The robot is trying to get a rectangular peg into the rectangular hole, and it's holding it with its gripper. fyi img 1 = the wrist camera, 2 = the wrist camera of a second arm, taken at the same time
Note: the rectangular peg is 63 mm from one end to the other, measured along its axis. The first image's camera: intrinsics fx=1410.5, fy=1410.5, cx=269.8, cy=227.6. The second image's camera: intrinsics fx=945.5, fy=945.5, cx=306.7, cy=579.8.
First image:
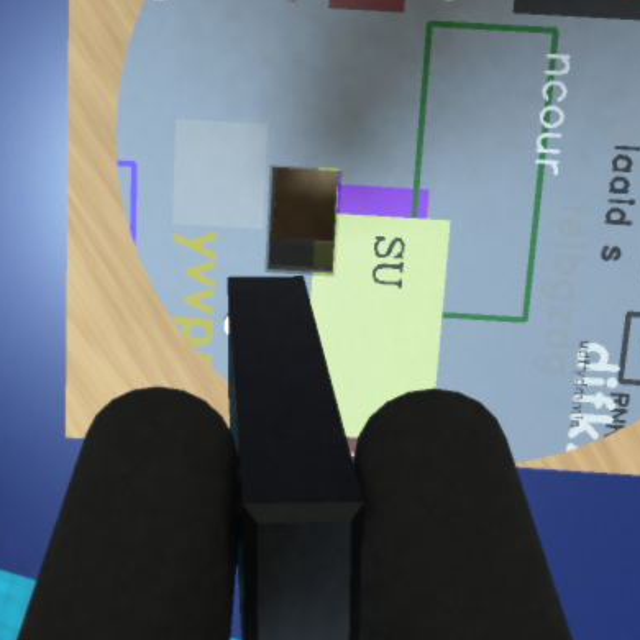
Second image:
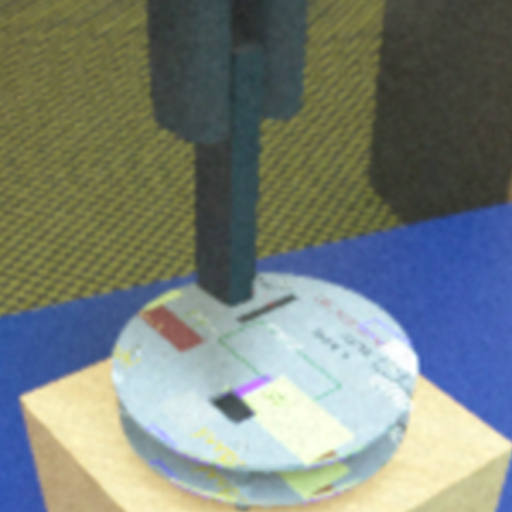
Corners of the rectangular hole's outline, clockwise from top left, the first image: (272, 167), (339, 171), (332, 274), (267, 270)

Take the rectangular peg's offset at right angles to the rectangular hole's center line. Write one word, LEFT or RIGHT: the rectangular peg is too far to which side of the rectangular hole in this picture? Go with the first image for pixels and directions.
LEFT
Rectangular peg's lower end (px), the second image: (224, 295)
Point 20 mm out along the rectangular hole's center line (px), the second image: (231, 352)
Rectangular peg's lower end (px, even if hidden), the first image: (265, 334)
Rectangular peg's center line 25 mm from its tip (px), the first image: (276, 411)

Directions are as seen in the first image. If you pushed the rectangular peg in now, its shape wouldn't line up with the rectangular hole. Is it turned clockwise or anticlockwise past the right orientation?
It's turned anticlockwise past it.

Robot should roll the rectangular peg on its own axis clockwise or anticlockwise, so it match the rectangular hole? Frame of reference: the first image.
clockwise
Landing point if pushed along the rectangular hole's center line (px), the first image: (280, 231)
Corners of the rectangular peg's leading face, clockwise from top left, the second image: (200, 289), (219, 283), (248, 301), (229, 308)
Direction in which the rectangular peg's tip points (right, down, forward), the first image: [-0.05, -0.23, 0.97]
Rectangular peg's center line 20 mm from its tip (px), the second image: (225, 224)

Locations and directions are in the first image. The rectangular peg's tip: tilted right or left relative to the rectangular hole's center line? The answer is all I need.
Left

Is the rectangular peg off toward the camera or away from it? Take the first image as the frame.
away
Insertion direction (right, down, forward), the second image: [-0.04, 0.63, 0.77]

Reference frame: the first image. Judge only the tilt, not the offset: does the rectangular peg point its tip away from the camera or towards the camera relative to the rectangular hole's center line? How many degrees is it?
4° away

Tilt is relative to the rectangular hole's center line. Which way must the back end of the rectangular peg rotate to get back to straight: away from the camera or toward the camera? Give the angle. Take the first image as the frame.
Away from the camera, 4°
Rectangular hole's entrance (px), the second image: (232, 405)
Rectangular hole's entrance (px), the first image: (303, 221)
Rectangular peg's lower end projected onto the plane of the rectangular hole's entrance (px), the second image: (228, 412)
